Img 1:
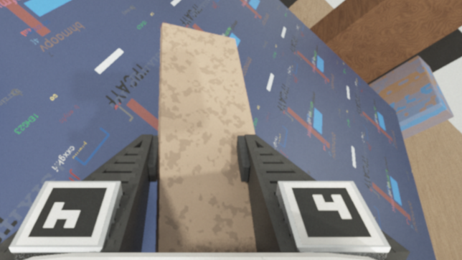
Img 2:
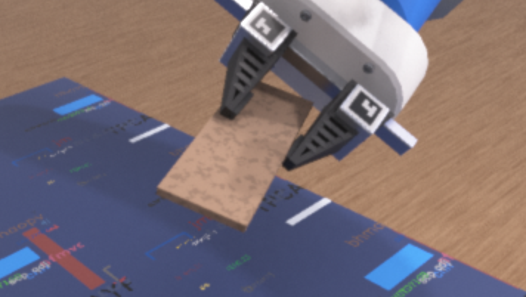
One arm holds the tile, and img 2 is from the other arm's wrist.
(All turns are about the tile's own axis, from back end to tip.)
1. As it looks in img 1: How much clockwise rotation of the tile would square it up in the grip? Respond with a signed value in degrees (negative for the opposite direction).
-18.4
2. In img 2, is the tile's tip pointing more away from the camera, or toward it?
Toward
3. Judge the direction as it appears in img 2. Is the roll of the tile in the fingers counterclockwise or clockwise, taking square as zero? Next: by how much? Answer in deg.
Counterclockwise, 18.4 degrees
